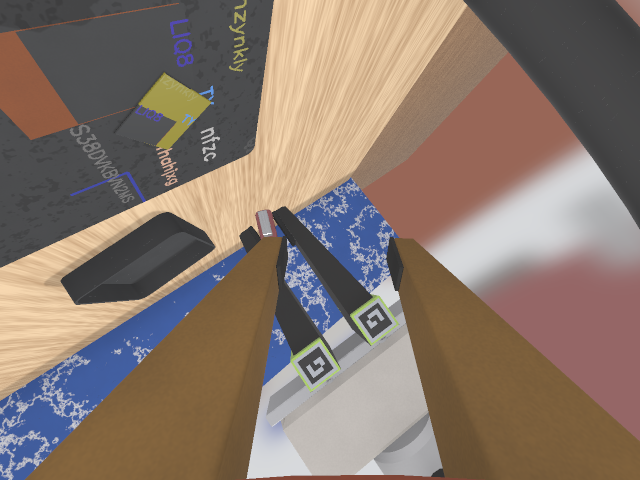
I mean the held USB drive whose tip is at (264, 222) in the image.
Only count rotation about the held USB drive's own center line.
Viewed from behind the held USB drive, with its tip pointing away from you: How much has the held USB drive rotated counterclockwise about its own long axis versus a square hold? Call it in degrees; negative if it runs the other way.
20
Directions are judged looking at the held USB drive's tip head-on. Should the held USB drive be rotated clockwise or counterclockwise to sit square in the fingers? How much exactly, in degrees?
Counterclockwise, 20°
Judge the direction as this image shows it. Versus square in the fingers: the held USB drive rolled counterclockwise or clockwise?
Clockwise
